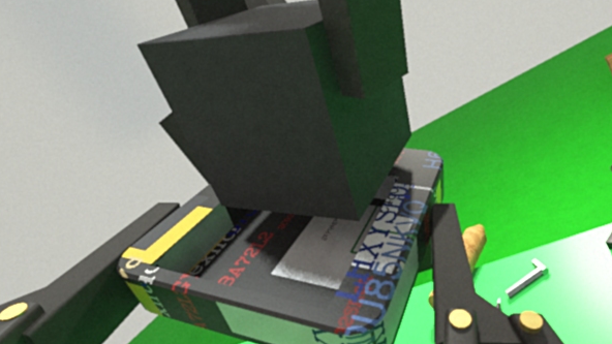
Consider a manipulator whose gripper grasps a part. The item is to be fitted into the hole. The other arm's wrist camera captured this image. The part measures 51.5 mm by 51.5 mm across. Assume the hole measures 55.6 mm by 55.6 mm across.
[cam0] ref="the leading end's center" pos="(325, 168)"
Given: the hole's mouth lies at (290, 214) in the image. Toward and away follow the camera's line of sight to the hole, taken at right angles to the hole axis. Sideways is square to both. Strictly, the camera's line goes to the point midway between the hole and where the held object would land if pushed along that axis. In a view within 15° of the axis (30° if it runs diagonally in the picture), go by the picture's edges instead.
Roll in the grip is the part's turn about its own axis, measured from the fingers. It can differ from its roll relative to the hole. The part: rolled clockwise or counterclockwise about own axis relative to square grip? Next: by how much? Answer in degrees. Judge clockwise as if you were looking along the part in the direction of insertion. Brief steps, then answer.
Across its leading end, its midline runs from (268, 164) to (390, 171)
Square in the fingers, that would run from (282, 154) to (378, 185)
So it's rolled about 18° counterclockwise
Final answer: counterclockwise, 18°
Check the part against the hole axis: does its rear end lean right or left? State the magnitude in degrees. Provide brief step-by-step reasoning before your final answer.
Leading end at (325, 168)
50 mm back along its center line: (281, 28)
If it were straight, that would be at (294, 28)
The difference has a component of 12.0 px left
At about 3.48 px/mm, that's 12.0 / 3.48 = 3.4 mm
Its rear end leans asin(3.4 / 50) = 4° that way, so its leading end points right
Final answer: left, 4°
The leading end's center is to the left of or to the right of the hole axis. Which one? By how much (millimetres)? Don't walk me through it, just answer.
right, 15.2 mm
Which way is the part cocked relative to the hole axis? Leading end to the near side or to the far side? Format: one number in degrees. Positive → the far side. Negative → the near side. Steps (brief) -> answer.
If it were straight, the part would be seen about 58° from end-on
It's seen about 61° from end-on
Its rear end leans 61 - 58 = 3° to the far side, so its leading end points to the near side
Final answer: -3
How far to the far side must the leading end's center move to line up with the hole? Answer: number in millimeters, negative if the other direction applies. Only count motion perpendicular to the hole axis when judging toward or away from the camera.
-18.1
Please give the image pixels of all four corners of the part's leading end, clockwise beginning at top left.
(221, 206), (303, 133), (411, 136), (359, 222)
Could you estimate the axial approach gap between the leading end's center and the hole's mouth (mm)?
2.4 mm
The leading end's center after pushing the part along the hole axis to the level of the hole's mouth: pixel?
(326, 173)
